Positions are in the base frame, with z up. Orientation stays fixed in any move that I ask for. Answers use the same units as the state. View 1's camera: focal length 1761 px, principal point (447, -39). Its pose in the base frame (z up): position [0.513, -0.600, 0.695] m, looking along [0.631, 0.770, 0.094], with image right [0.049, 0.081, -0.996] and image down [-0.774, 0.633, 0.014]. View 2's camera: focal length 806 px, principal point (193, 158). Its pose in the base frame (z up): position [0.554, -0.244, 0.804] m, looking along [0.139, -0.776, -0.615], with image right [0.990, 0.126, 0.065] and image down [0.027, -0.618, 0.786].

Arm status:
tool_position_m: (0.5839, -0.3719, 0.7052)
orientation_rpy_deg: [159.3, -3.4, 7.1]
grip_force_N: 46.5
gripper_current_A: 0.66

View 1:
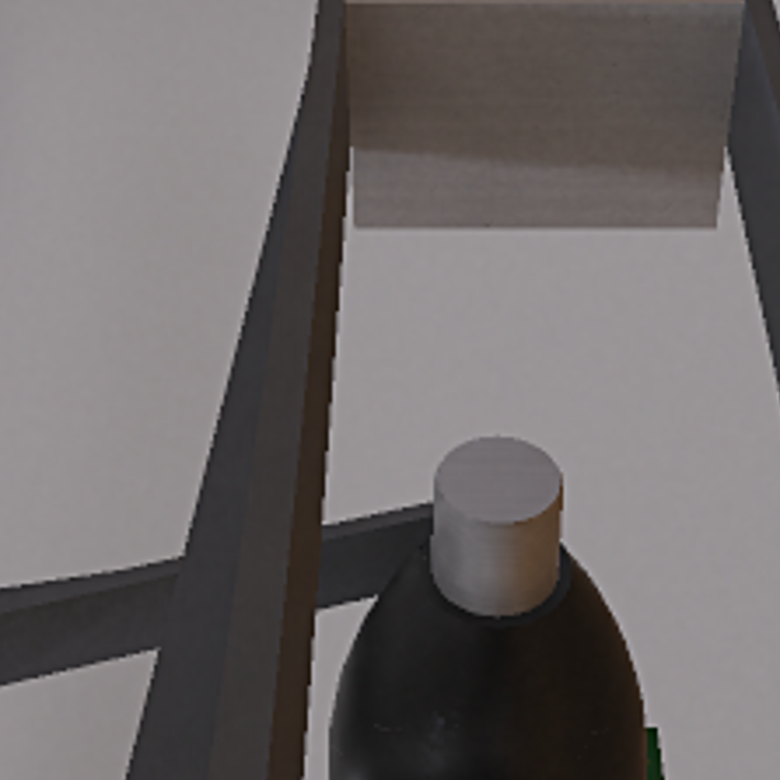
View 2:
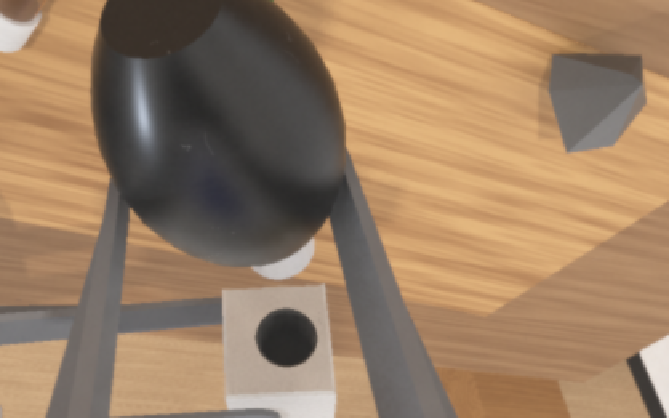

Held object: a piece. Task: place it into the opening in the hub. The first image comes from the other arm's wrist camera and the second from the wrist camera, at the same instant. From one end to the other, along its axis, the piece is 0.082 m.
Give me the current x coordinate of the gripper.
0.5839 m

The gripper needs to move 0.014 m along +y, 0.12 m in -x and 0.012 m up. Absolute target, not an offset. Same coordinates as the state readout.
(0.4639, -0.3579, 0.7172)
